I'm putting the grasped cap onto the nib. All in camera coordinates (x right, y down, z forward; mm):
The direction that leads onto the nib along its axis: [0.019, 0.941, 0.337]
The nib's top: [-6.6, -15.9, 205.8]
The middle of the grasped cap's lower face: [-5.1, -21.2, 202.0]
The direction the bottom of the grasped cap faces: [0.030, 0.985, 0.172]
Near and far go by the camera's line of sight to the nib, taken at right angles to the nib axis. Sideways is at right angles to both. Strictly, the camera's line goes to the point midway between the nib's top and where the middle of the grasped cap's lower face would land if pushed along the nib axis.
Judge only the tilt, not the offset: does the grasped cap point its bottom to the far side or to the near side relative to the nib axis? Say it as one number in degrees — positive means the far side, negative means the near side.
-10
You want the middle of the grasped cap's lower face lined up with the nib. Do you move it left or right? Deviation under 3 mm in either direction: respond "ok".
ok
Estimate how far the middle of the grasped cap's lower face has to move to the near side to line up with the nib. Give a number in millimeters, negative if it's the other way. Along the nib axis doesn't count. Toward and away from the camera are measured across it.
-1.8
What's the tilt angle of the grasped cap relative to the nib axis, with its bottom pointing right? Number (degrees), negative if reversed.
0
